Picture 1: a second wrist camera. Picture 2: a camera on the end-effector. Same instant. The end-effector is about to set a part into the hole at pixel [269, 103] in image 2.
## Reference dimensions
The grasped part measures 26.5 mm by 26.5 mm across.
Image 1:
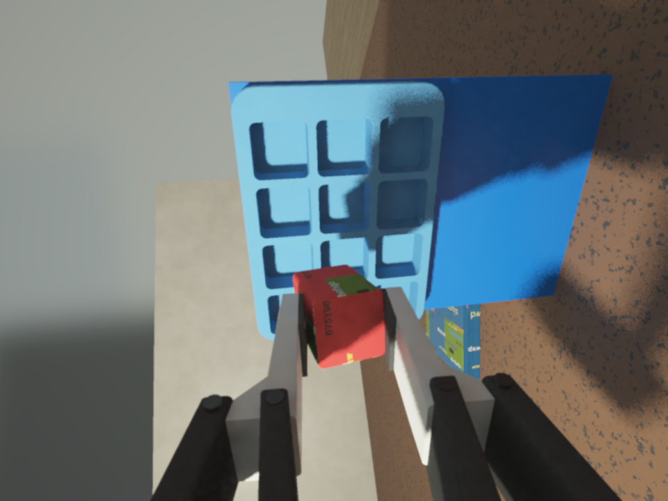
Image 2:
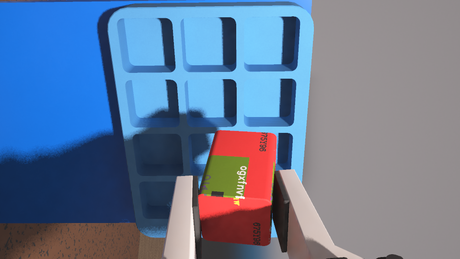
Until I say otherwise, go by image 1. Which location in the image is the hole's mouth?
(288, 266)
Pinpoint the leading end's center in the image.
(324, 295)
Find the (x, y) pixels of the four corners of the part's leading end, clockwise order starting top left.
(291, 272), (350, 263), (353, 317), (297, 328)
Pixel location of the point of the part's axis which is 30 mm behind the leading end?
(344, 321)
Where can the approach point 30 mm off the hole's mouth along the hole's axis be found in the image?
(292, 295)
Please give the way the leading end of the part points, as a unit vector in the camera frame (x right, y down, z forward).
[-0.29, -0.20, 0.94]
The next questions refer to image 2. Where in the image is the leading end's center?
(245, 154)
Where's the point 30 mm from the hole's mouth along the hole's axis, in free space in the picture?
(274, 126)
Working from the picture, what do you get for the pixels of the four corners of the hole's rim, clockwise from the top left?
(243, 78), (296, 78), (293, 126), (243, 126)
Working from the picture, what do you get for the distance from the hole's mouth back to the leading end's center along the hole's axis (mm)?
44.2 mm
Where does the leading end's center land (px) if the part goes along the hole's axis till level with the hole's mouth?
(243, 115)
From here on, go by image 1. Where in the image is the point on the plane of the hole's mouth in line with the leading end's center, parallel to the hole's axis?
(313, 252)
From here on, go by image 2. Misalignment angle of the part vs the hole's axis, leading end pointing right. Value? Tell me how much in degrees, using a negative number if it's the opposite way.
9.5
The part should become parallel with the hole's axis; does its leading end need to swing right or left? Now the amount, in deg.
left, 9.5°
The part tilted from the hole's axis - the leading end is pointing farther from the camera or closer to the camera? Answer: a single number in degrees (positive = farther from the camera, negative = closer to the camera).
-11.6
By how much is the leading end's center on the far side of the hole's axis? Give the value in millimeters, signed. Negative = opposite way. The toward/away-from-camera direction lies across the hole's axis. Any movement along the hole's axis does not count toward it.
5.0
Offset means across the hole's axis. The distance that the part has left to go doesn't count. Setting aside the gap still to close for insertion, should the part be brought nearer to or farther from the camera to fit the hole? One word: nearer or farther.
nearer
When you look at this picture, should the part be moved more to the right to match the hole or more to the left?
right
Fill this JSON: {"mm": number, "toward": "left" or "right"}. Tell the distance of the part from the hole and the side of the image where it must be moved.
{"mm": 14.8, "toward": "right"}
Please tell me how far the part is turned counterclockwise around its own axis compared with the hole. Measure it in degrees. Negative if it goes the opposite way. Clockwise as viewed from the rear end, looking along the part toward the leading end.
0.7
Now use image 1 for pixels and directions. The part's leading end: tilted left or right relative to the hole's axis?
left
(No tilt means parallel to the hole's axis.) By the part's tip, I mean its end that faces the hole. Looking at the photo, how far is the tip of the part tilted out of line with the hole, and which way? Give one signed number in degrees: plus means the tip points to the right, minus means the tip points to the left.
-9.0°
